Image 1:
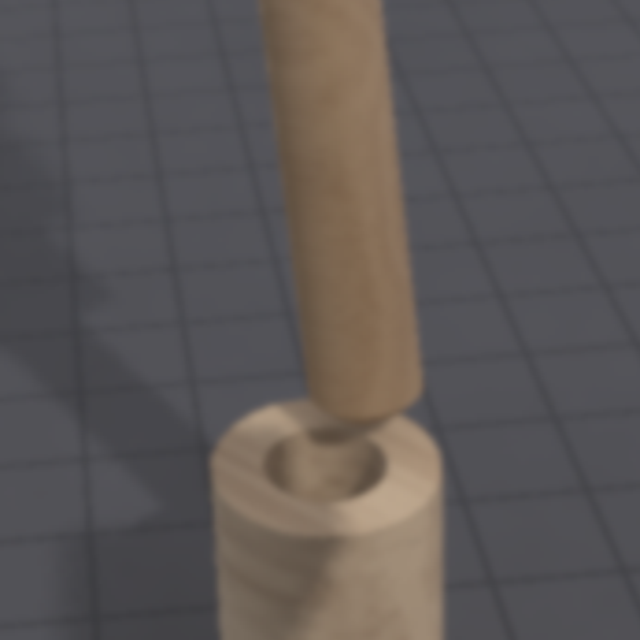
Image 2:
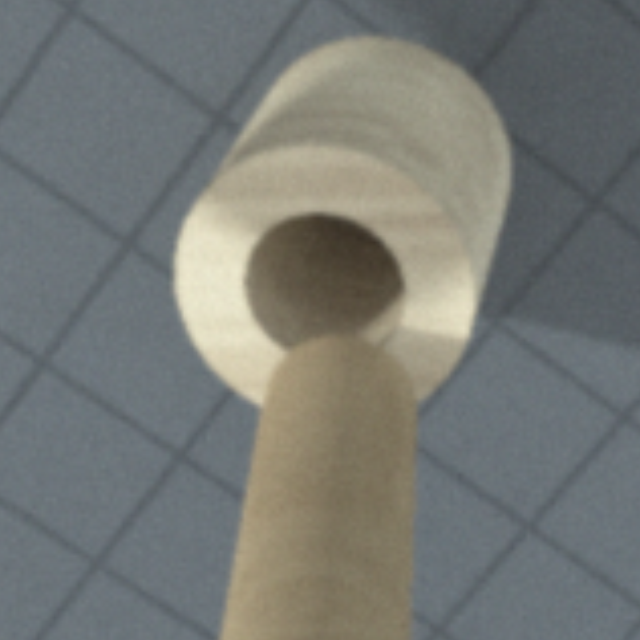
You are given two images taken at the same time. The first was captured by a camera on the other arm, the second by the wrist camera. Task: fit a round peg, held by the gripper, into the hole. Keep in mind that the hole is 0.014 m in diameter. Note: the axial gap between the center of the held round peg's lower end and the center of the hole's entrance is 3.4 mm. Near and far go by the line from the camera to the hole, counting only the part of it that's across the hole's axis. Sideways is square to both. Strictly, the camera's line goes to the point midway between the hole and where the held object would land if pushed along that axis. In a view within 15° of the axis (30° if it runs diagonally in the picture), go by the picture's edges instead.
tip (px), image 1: [367, 401]
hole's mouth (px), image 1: [325, 464]
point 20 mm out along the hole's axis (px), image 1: [320, 309]
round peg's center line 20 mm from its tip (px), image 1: [347, 242]
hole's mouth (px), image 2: [325, 290]
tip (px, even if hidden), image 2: [341, 397]
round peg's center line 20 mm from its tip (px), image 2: [330, 503]
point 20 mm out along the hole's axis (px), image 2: [281, 385]
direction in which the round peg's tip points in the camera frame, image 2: [-0.13, -0.48, 0.87]
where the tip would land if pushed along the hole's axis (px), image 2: [348, 382]
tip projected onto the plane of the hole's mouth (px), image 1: [367, 426]
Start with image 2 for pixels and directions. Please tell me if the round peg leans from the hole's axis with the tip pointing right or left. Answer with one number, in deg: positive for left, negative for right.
6.3
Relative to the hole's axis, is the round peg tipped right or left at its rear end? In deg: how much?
right, 6.3°
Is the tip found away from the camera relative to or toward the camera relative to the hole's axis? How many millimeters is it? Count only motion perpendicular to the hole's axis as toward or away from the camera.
away, 7.2 mm
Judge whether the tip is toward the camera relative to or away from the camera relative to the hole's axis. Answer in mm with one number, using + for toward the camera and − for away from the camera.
-7.2
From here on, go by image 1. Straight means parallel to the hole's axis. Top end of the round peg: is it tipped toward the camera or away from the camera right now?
away
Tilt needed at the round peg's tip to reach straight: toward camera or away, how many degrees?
Away, 4.8°
